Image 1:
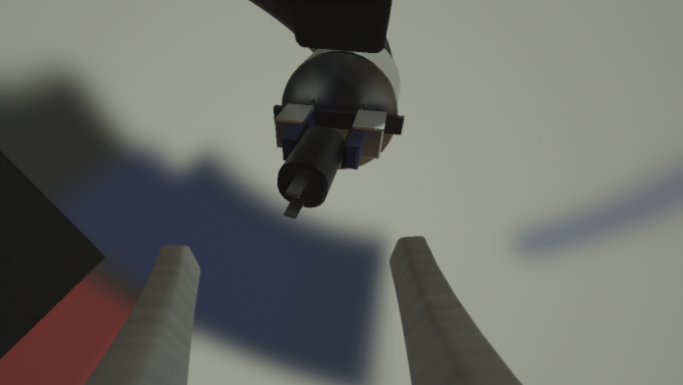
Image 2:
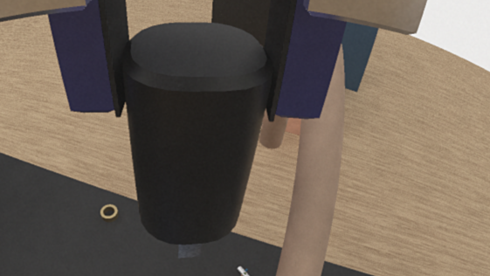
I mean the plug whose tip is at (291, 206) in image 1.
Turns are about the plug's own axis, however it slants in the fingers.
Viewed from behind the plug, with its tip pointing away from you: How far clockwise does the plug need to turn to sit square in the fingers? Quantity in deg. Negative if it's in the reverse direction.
8
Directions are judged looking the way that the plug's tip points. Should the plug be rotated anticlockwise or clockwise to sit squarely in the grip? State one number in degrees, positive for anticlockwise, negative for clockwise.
-8
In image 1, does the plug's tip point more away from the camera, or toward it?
Toward
